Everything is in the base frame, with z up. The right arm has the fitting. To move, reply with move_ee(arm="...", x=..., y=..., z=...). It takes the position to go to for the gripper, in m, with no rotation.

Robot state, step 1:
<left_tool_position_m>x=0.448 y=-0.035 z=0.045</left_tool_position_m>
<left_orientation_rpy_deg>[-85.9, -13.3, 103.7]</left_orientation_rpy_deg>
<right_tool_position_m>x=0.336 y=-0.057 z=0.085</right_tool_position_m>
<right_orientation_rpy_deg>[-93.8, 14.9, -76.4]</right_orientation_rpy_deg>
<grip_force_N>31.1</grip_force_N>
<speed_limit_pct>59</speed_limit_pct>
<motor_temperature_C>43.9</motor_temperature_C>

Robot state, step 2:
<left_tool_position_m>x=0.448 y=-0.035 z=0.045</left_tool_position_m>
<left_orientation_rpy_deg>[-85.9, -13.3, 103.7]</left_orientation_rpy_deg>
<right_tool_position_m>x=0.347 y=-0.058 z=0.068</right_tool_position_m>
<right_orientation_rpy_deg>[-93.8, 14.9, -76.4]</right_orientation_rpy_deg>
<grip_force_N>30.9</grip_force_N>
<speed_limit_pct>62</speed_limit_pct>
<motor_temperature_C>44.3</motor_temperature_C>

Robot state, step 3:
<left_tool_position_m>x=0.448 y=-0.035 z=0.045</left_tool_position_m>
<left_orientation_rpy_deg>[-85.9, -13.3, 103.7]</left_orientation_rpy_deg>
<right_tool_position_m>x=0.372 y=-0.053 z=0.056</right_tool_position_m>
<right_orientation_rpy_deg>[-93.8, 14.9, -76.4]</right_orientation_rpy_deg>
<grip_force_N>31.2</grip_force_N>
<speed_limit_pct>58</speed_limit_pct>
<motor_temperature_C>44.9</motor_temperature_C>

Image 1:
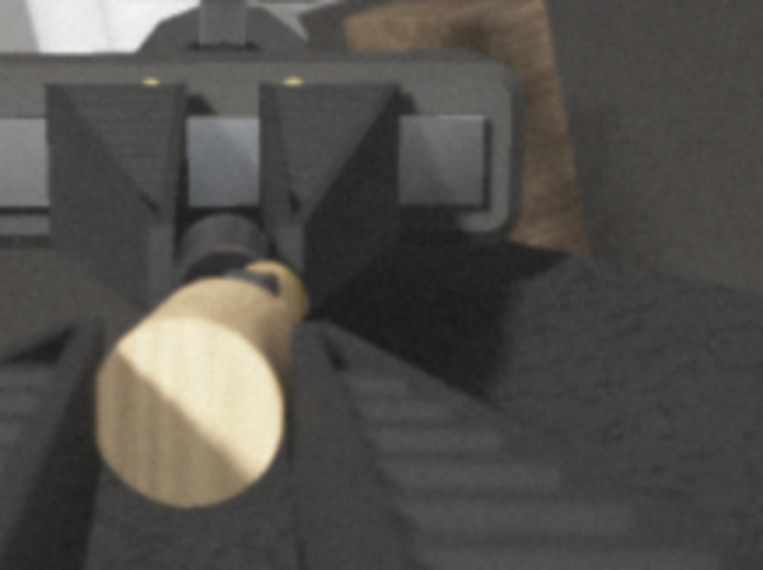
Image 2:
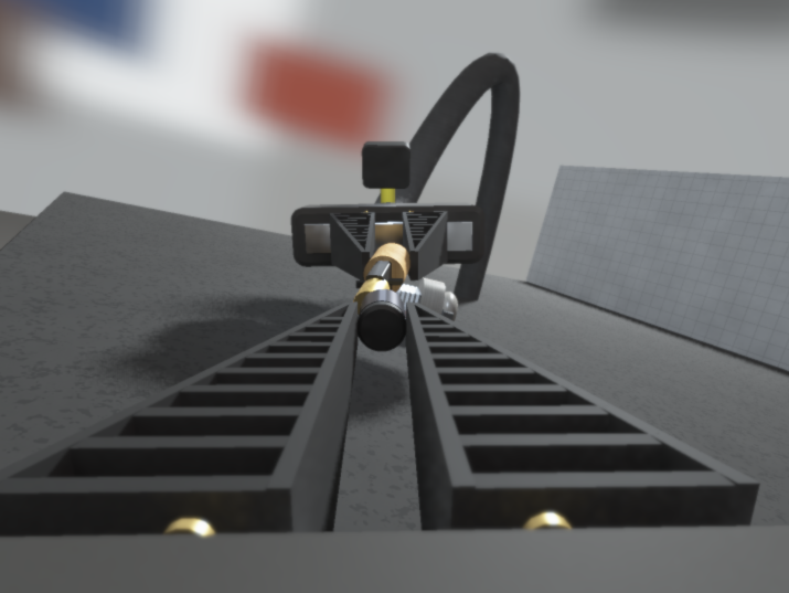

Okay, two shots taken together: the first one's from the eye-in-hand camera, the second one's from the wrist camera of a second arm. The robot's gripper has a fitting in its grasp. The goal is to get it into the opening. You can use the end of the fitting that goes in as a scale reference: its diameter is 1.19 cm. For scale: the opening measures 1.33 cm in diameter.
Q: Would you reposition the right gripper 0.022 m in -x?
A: move_ee(arm="right", x=0.350, y=-0.053, z=0.056)
